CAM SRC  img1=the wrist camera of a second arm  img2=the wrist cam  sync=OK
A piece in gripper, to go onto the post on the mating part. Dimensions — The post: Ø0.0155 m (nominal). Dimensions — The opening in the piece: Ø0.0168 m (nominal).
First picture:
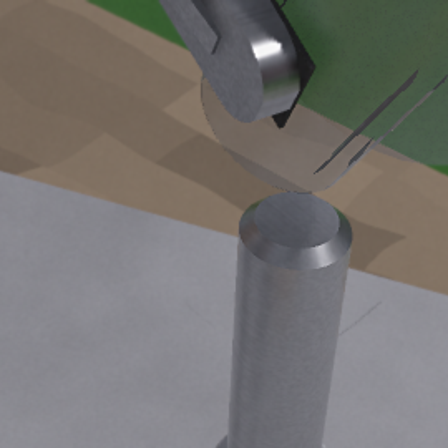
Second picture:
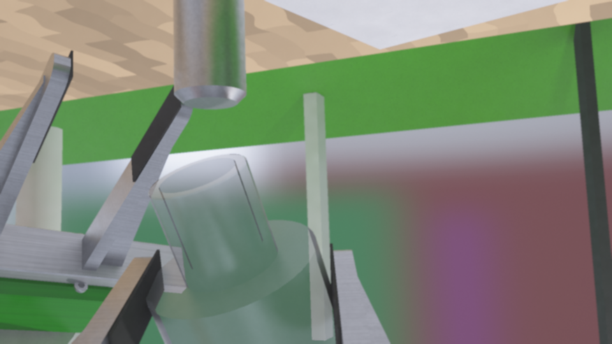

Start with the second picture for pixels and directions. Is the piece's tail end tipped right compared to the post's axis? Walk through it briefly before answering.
Leading end at (197, 174)
30 mm back along its center line: (242, 293)
If it were straight, that would be at (199, 321)
The difference has a component of 45.0 px right
At about 4.71 px/mm, that's 45.0 / 4.71 = 9.6 mm
Its tail end leans asin(9.6 / 30) = 19° that way, so its leading end points left
Answer: Yes

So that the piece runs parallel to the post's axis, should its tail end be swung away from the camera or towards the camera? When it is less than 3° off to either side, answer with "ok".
Towards

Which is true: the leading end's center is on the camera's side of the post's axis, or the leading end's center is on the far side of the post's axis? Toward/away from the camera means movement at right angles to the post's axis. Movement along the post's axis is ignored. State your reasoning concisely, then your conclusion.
The second picture: leading end at (197, 174), post at (210, 103)
The first picture: leading end at (277, 118), post at (297, 219)
Let g be the gap along the axis, d the offset away from the second picture's camera, and s the offset to the right in the second picture
s ≈ -3.0 mm
In the second picture it looks 14.8 mm out along the axis: 0.97 g + 0.23 d = 14.8
In the first picture it looks 12.2 mm out along the axis: 0.76 g - 0.58 d + 0.31 s = 12.2
Solving: g = 15.7 mm, d = -2.0 mm
Answer: Camera's side

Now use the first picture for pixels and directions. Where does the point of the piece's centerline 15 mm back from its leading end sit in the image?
(342, 47)

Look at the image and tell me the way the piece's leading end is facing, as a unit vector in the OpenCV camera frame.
[-0.57, 0.37, 0.73]

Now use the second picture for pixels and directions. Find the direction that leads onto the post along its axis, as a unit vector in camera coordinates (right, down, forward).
[-0.03, -0.99, 0.11]

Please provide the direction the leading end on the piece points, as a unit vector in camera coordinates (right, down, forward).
[-0.28, -0.90, -0.34]

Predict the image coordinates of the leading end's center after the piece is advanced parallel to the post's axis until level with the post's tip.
(196, 101)

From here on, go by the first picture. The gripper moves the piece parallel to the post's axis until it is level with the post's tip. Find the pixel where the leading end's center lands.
(269, 214)

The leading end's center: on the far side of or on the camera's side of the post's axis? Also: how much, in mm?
0.5 mm to the far side
